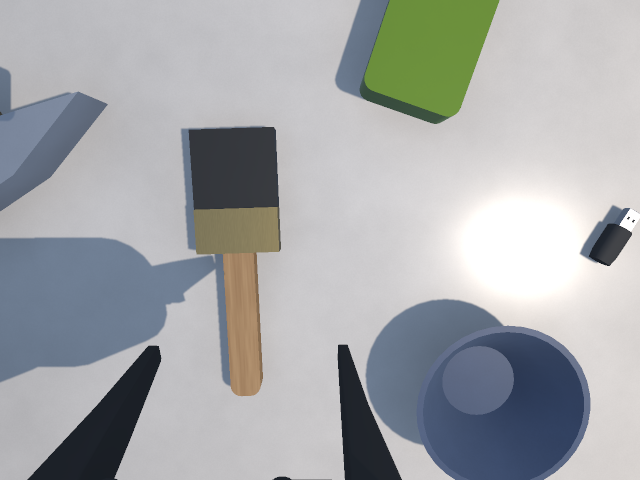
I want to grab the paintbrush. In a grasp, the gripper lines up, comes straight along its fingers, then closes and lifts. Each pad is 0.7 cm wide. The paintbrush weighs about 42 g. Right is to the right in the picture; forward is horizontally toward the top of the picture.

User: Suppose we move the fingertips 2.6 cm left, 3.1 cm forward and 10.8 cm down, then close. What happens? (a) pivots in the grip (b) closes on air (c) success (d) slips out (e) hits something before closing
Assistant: c
